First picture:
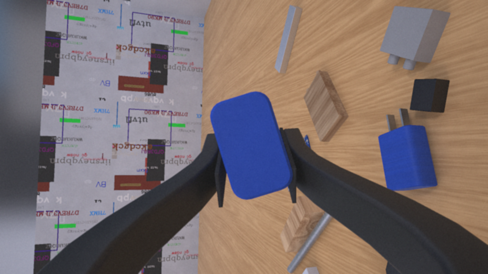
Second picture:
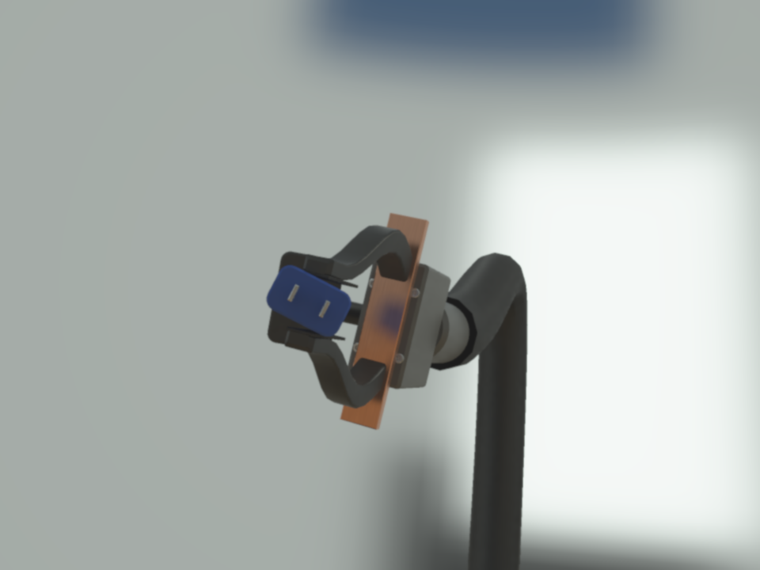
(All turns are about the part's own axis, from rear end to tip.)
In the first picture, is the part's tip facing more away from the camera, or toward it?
Away
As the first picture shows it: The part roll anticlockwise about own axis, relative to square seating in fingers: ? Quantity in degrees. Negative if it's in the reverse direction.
14
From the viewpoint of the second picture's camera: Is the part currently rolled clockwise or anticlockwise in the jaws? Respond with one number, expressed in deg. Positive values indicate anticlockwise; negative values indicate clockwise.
-14
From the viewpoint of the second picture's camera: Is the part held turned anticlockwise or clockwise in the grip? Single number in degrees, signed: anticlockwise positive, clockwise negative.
-14
